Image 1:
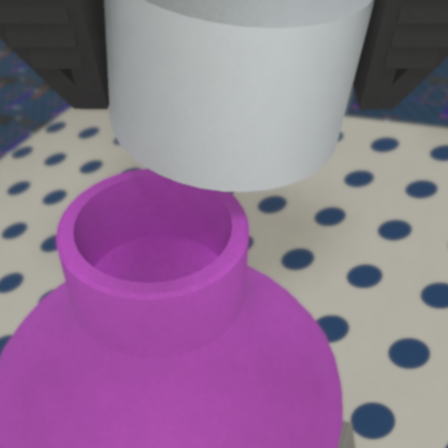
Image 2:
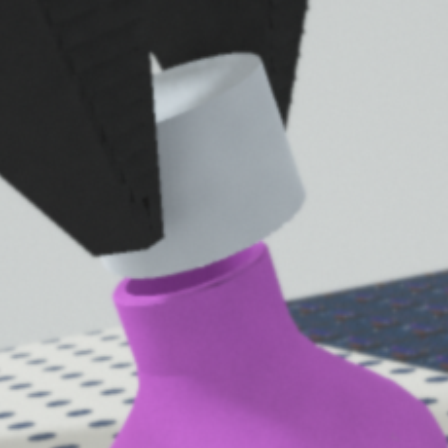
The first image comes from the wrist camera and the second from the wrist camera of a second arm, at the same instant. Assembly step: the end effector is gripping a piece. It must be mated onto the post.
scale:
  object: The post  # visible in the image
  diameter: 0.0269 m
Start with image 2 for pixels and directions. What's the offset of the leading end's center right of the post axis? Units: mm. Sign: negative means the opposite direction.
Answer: 4.3
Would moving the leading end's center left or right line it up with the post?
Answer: Left
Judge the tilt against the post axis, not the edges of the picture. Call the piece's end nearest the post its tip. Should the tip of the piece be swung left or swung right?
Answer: It should be swung left.
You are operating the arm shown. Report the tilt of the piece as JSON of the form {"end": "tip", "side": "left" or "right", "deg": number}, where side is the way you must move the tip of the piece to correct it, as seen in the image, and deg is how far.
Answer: {"end": "tip", "side": "left", "deg": 2}
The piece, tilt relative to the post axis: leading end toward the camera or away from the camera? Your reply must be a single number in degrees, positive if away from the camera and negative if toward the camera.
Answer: 3
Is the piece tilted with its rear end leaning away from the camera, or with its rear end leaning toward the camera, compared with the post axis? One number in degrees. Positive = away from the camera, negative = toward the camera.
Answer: -3
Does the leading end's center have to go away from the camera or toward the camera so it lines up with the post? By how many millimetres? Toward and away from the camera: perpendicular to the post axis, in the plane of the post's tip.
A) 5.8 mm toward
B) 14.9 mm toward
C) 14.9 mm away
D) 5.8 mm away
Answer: C
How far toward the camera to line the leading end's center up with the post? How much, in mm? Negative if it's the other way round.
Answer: -14.9
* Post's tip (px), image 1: x=153, y=224
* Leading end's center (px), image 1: x=225, y=120
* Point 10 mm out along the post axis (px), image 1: x=148, y=166
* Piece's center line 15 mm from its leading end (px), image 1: x=236, y=16
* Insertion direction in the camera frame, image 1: [-0.03, 0.67, 0.74]
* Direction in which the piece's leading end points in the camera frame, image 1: [-0.10, 0.67, 0.74]
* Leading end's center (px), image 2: x=205, y=228
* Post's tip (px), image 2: x=188, y=268
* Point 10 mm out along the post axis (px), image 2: x=170, y=211
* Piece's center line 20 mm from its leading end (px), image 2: x=158, y=105
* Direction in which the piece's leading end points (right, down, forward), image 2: [0.33, 0.86, 0.38]
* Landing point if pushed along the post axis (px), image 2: x=223, y=284
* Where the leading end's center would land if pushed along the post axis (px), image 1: x=224, y=172
